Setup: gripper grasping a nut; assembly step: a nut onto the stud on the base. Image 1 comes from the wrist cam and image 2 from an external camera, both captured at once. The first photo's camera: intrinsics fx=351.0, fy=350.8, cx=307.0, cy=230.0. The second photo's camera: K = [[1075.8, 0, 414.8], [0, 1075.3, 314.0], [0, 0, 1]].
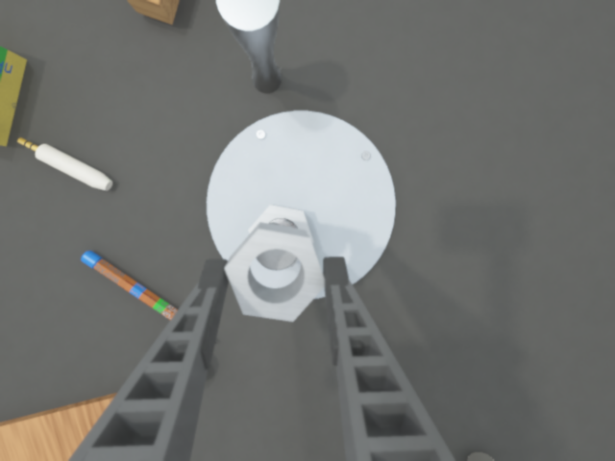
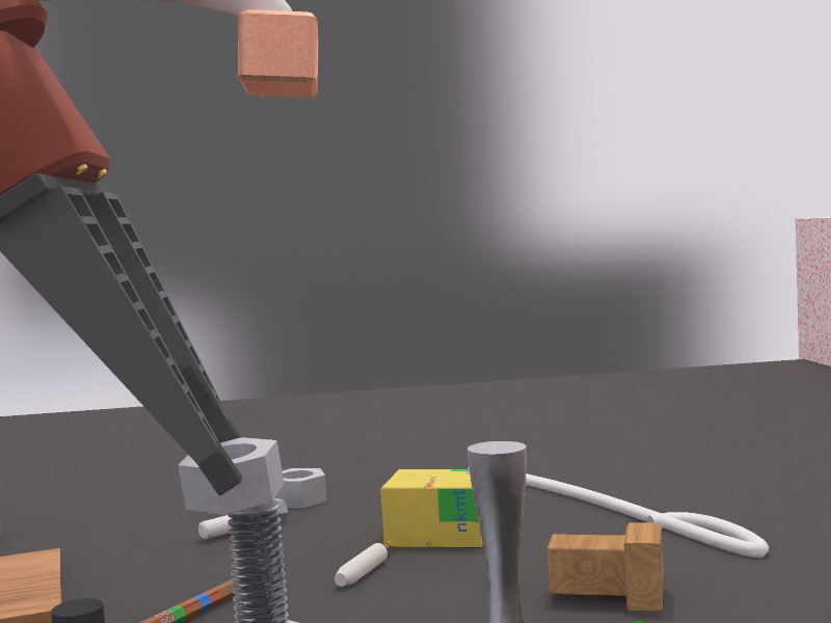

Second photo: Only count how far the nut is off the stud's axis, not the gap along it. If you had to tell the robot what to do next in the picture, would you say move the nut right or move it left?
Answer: I'd say move it right.
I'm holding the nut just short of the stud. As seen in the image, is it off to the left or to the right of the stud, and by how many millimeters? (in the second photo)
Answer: To the left, 6.0 mm
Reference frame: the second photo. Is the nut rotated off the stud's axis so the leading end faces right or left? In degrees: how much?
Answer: 6° right
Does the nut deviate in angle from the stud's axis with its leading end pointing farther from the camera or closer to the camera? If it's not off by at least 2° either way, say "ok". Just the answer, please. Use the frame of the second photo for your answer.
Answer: Farther
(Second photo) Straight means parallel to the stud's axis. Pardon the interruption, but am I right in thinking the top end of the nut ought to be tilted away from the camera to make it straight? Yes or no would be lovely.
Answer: Yes
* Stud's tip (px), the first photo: (276, 248)
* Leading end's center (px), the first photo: (275, 263)
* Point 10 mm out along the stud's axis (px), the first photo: (274, 251)
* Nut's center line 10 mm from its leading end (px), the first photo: (276, 271)
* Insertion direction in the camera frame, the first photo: [-0.03, -0.08, 1.00]
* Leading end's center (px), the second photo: (236, 496)
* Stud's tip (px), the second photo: (253, 505)
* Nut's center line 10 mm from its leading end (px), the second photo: (231, 470)
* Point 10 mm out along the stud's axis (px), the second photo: (251, 478)
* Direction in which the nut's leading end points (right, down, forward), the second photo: [0.14, 0.98, 0.17]
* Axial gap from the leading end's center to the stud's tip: 3.6 mm
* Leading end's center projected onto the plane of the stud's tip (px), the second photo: (236, 506)
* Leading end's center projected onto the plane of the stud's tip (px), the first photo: (276, 262)
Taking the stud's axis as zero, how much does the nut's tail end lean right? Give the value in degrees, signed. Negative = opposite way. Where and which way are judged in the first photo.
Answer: 4
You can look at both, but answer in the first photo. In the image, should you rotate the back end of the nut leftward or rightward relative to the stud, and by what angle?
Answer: Leftward, 4°
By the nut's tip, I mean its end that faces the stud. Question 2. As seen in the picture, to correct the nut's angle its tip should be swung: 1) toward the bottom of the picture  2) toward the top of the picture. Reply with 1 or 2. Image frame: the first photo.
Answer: 1
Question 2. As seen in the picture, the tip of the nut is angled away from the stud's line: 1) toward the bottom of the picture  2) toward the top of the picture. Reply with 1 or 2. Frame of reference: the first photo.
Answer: 2
